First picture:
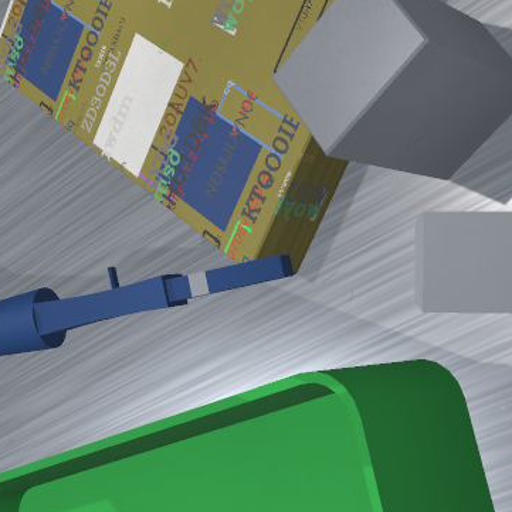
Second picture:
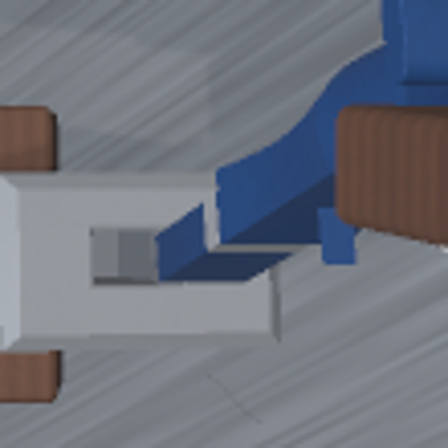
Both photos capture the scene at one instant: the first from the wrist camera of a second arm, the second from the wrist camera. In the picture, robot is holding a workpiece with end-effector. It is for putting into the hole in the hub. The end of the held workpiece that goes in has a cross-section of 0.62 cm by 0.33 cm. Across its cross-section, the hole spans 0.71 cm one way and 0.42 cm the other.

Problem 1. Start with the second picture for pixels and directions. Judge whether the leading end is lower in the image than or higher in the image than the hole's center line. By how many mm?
0 mm

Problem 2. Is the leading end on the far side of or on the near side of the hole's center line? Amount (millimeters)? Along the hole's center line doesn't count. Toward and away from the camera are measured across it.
Near side, 2 mm

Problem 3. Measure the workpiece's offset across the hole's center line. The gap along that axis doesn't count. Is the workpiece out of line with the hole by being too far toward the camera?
Yes

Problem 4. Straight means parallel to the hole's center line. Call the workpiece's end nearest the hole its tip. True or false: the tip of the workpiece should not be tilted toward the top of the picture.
False

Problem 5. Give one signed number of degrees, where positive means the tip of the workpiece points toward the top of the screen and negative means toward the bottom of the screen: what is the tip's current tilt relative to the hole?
-13

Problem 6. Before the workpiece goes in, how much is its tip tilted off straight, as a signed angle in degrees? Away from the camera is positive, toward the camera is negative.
+2°
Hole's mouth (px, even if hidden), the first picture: [422, 264]
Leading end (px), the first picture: [287, 265]
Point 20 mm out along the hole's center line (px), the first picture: [289, 263]
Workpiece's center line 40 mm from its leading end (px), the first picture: [34, 321]
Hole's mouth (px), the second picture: [139, 257]
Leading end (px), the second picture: [198, 260]
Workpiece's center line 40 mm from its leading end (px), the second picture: [415, 120]
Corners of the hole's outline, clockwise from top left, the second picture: [94, 230], [182, 229], [183, 283], [95, 285]
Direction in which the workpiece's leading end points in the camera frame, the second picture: [-0.14, 0.32, 0.94]
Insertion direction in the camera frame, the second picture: [-0.16, 0.10, 0.98]
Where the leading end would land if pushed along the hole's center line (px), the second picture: [116, 253]
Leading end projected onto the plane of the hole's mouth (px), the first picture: [421, 266]
